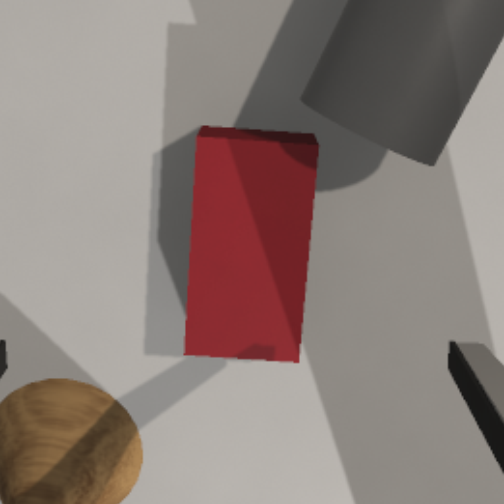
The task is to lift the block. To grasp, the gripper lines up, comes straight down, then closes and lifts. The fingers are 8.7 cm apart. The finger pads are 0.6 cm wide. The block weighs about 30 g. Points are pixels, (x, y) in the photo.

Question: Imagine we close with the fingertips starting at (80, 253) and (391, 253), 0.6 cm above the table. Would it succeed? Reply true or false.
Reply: true
